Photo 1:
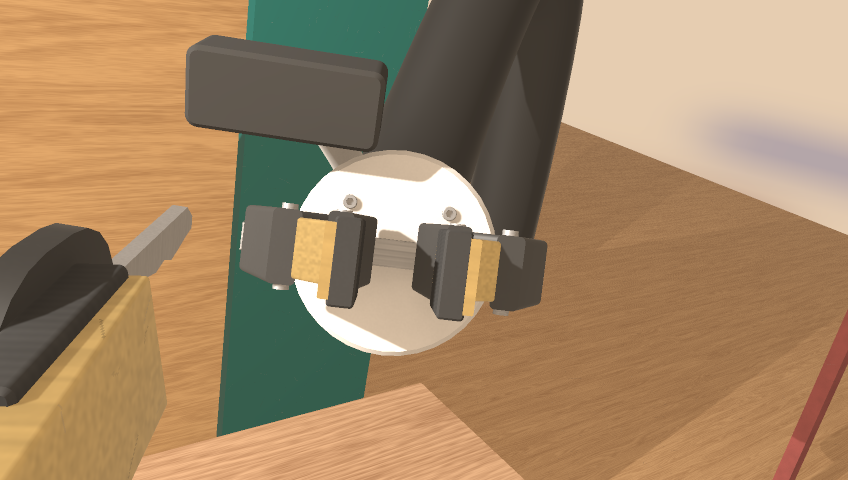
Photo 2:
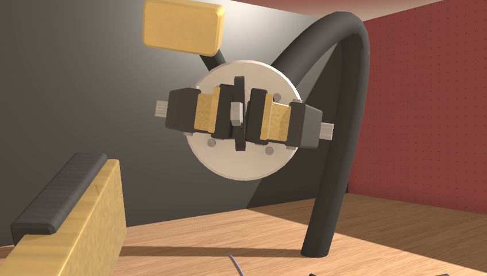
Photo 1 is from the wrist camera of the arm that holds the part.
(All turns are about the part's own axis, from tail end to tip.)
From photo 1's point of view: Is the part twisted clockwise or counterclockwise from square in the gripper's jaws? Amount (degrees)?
clockwise, 9°

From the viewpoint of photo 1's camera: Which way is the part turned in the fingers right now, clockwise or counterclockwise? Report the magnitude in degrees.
clockwise, 9°

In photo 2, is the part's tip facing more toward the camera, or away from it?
toward

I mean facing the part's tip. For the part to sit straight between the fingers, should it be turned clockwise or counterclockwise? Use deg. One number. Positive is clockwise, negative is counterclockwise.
9
